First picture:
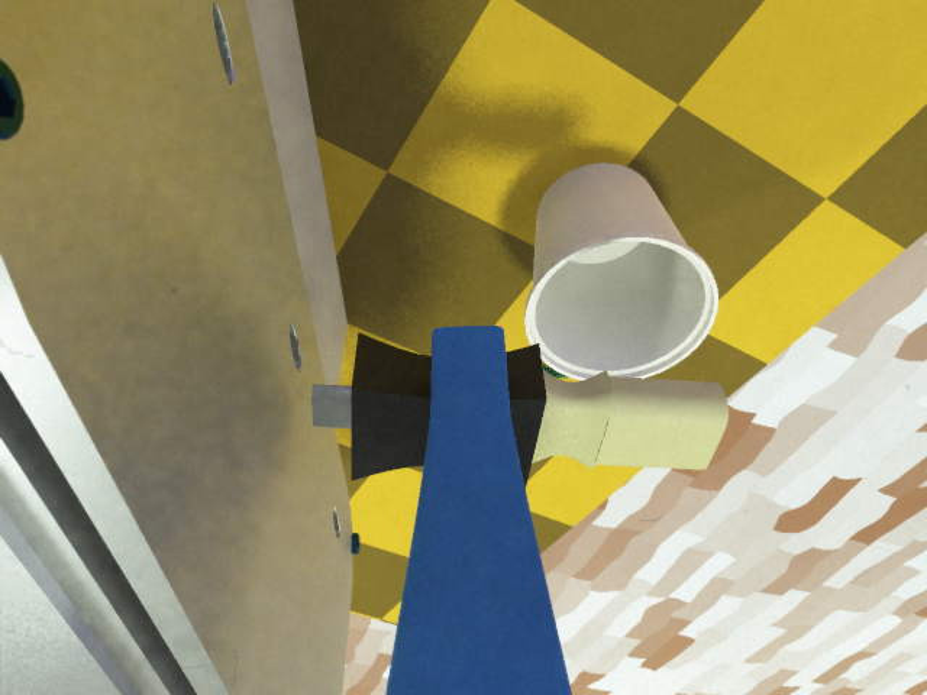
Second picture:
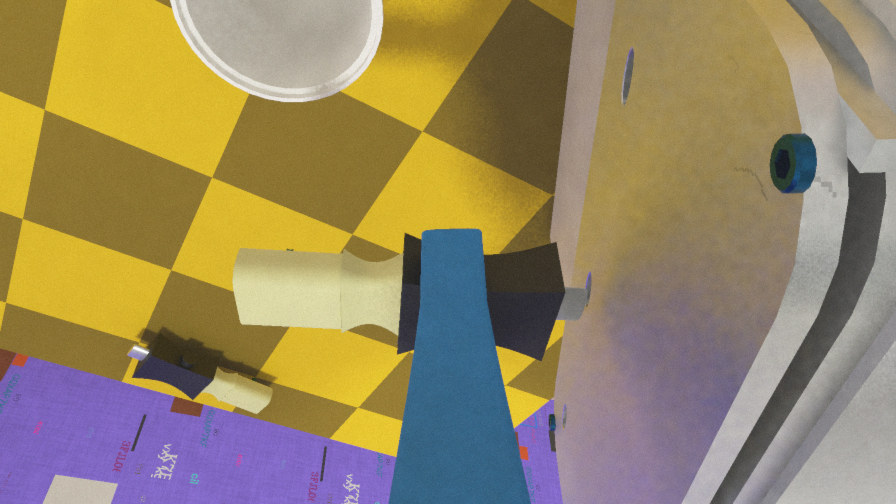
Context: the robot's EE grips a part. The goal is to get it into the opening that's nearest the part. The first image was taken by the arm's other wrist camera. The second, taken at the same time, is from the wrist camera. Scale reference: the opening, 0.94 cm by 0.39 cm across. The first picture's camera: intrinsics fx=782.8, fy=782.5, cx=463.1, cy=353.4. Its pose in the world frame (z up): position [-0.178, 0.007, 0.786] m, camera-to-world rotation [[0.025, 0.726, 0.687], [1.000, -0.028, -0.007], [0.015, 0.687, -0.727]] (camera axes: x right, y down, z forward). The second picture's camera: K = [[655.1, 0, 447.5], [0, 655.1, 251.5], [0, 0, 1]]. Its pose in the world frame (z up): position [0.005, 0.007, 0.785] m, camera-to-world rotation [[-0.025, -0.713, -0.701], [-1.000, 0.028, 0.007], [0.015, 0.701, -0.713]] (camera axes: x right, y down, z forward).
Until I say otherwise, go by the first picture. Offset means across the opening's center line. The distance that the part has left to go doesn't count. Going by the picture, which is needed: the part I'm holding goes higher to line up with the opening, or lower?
higher
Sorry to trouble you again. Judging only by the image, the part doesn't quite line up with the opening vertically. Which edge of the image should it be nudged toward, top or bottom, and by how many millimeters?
Top, 9.1 mm
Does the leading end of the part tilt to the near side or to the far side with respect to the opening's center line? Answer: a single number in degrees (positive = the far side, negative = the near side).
-4.9
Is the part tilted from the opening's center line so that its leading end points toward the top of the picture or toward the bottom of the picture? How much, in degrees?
4.9° up
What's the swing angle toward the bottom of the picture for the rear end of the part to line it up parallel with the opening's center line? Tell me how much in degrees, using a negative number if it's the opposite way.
-4.9
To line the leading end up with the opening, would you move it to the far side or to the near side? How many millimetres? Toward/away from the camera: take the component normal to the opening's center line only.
2.3 mm to the far side
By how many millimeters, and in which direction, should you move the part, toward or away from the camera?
2.3 mm away from the camera
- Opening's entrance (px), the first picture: (295, 347)
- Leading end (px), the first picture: (313, 405)
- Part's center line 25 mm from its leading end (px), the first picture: (474, 414)
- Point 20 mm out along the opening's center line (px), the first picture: (422, 344)
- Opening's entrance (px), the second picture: (587, 289)
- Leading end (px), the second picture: (581, 304)
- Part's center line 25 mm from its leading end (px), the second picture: (450, 297)
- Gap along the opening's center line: 3.1 mm
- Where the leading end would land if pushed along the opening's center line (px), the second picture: (598, 304)
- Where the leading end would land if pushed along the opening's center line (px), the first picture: (293, 406)
